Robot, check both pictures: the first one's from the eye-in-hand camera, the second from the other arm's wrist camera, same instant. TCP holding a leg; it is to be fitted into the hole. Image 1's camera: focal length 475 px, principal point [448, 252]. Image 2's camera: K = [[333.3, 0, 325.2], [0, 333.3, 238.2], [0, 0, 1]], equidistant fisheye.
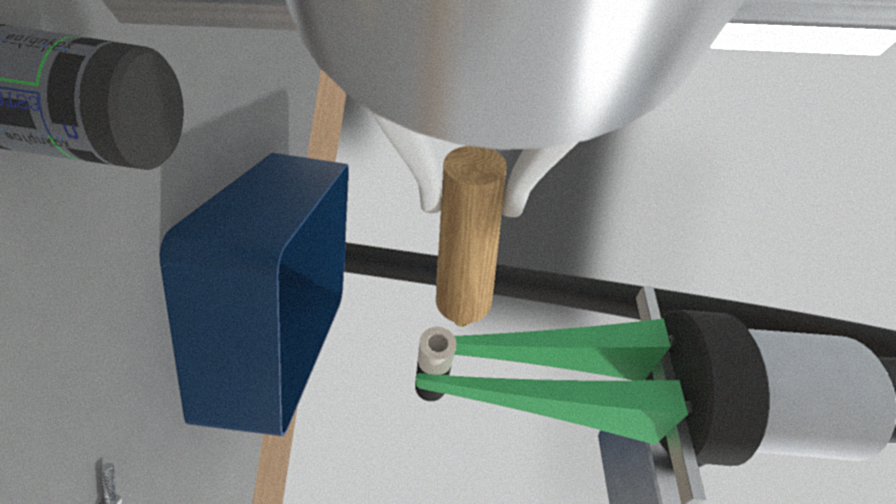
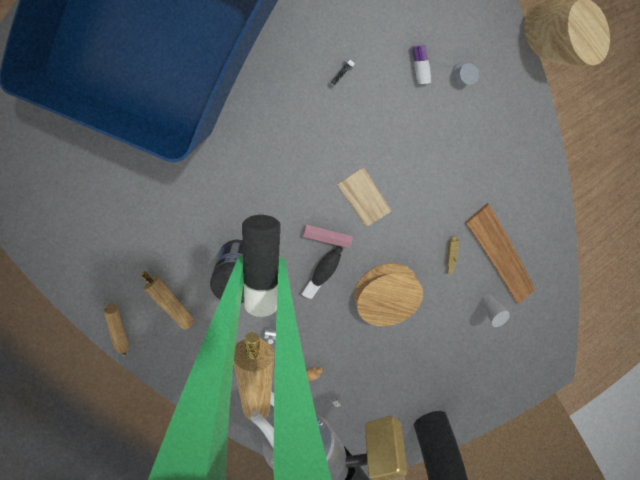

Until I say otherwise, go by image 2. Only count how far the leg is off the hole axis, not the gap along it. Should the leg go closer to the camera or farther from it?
Farther

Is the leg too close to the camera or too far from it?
Too close

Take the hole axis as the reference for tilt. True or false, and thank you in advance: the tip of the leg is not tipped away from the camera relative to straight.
True

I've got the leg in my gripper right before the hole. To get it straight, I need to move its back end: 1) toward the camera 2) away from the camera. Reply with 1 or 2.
1

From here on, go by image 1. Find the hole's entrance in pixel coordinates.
[437, 342]

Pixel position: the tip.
[461, 319]

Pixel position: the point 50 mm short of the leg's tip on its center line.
[468, 245]

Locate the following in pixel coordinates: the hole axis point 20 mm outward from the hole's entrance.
[441, 320]

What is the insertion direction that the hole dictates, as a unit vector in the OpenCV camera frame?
[-0.10, 0.64, 0.76]

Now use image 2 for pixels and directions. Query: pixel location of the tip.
[252, 337]

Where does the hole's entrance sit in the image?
[261, 305]

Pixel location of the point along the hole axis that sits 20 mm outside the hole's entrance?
[261, 331]

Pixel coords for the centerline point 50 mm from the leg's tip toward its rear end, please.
[254, 384]

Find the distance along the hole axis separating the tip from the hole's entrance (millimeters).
15.2 mm

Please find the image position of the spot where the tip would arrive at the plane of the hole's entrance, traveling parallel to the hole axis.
[251, 317]

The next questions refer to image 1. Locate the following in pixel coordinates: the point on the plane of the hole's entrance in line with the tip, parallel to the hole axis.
[458, 336]
